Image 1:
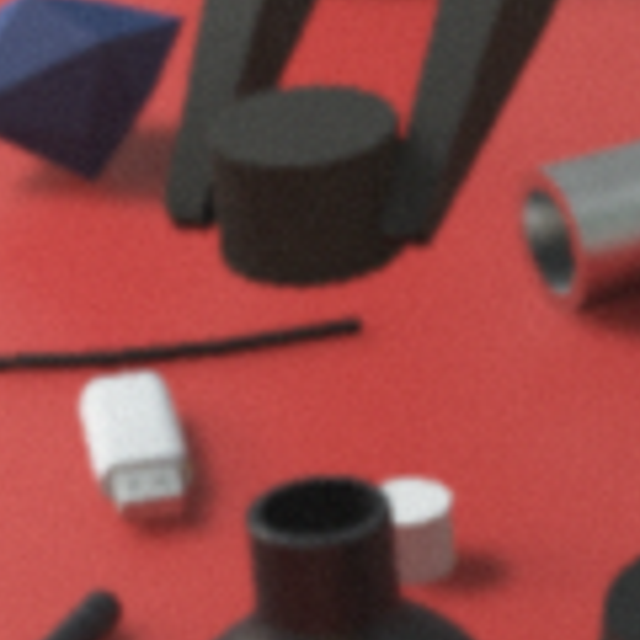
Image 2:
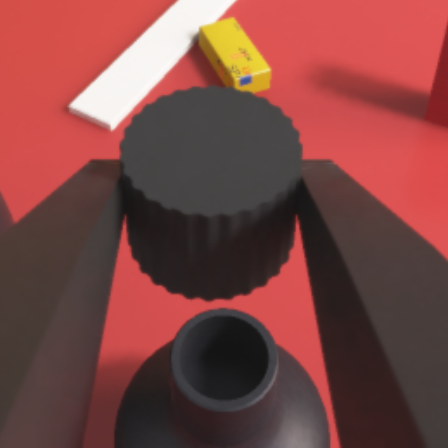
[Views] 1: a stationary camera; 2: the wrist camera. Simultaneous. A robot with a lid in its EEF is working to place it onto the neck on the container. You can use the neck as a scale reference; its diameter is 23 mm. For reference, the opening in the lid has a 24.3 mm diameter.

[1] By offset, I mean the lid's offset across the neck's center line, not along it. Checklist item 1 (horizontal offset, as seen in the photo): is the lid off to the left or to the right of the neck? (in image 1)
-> Right
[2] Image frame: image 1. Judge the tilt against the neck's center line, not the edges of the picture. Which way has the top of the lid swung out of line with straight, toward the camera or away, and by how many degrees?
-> Toward the camera, 2°
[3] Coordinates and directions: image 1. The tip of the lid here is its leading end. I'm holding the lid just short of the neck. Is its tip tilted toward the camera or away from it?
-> Away from the camera.
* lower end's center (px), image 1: [315, 245]
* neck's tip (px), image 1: [319, 507]
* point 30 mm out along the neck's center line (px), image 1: [303, 332]
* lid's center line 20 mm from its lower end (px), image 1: [302, 125]
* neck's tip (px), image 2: [223, 356]
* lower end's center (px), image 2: [211, 229]
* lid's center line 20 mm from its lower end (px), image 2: [211, 146]
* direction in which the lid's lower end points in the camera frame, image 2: [0.00, 0.80, 0.60]
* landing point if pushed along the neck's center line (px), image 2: [210, 360]
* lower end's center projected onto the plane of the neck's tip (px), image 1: [338, 505]
